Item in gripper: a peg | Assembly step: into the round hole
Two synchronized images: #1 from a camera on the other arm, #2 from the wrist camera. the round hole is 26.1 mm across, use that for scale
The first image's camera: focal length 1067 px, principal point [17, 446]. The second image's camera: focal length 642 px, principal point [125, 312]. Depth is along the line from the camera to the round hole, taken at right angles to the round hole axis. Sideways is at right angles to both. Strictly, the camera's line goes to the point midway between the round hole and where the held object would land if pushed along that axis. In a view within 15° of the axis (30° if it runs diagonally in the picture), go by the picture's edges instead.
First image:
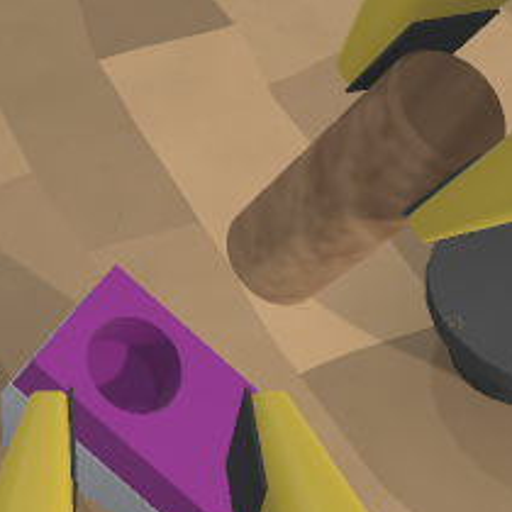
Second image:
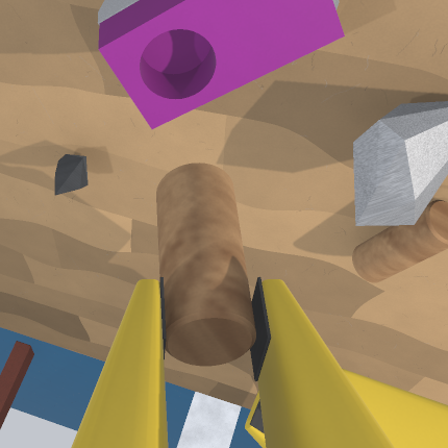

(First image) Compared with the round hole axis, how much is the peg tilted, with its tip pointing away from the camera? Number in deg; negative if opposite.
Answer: 0

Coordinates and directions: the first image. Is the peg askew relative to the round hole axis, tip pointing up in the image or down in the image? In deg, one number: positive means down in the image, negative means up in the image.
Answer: 0

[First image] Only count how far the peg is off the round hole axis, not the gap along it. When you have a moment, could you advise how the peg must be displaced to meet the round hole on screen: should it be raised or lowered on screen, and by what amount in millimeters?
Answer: Raised, 1.6 mm

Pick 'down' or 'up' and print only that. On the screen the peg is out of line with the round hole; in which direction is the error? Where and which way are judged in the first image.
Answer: down
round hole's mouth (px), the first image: [135, 364]
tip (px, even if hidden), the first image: [272, 257]
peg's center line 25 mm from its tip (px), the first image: [348, 194]
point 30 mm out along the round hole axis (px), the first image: [189, 318]
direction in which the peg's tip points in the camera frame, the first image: [-0.31, 0.28, 0.91]
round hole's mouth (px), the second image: [177, 65]
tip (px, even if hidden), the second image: [194, 190]
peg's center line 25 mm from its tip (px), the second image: [201, 256]
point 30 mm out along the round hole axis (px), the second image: [182, 119]
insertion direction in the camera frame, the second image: [0.00, -0.79, 0.61]
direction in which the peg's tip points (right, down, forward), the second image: [0.00, -0.79, 0.61]
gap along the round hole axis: 63.8 mm
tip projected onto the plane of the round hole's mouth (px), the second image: [182, 64]
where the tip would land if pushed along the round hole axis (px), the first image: [139, 369]
